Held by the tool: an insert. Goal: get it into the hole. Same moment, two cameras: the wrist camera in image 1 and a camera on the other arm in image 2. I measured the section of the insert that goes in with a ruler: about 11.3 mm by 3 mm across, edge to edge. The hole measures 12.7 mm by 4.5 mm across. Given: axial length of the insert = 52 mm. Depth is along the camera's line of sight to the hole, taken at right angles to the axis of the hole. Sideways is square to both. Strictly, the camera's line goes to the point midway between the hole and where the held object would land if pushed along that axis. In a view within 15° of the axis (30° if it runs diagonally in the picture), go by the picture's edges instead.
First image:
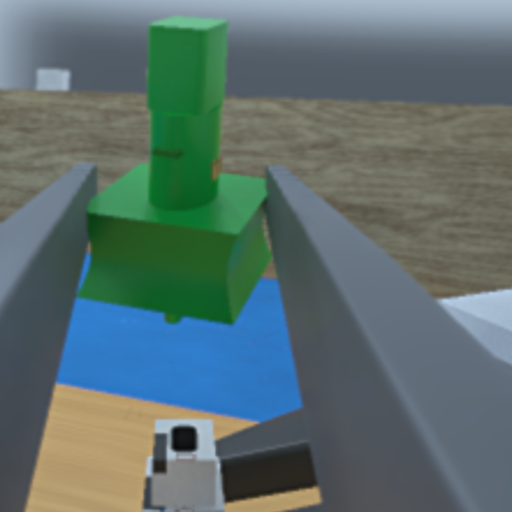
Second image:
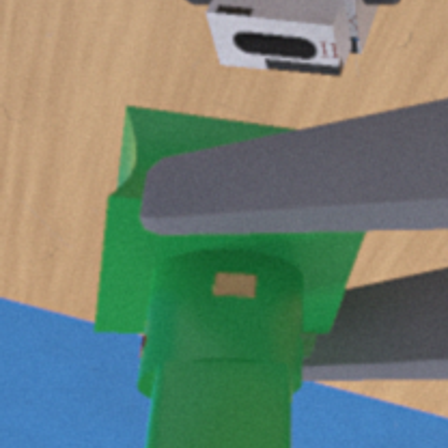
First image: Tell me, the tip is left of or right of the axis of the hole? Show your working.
Tip at (179, 310), hole at (184, 438)
Gap along the axis ≈ 23.4 mm
Pushed straight in, it lands at (177, 441)
Its miss has a component of 6.7 px left
Scale that way ≈ 5.58 px/mm
Offset = 6.7 / 5.58 = 1.2 mm
=> left
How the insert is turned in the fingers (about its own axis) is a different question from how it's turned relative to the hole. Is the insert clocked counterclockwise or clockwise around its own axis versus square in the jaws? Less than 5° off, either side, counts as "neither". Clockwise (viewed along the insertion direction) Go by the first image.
clockwise
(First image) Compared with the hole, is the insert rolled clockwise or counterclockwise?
clockwise
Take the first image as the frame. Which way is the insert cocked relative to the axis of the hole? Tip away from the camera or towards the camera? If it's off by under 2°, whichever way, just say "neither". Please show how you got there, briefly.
If it were straight, the insert would be seen about 77° from end-on
It's seen about 63° from end-on
Its tail end leans 77 - 63 = 14° towards the camera, so its tip points away from the camera
=> away
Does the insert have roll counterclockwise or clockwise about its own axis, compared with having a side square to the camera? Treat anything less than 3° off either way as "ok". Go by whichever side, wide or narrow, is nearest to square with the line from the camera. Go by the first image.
clockwise
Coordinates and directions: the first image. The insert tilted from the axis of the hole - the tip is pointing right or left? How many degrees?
left, 1°
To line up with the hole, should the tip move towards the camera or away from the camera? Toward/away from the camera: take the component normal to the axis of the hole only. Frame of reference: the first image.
away
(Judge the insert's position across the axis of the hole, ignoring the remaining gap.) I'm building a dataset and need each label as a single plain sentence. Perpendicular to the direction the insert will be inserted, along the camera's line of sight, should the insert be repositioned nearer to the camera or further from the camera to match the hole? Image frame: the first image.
It should be repositioned further from the camera.
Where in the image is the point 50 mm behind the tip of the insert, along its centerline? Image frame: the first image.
(189, 31)
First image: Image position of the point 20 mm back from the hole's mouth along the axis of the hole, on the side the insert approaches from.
(186, 327)
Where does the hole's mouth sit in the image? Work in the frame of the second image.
(275, 45)
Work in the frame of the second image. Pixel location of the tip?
(240, 156)
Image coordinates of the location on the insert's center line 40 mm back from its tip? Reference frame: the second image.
(221, 401)
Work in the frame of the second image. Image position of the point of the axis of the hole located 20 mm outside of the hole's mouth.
(235, 133)
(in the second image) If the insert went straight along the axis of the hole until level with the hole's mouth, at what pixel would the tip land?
(286, 52)
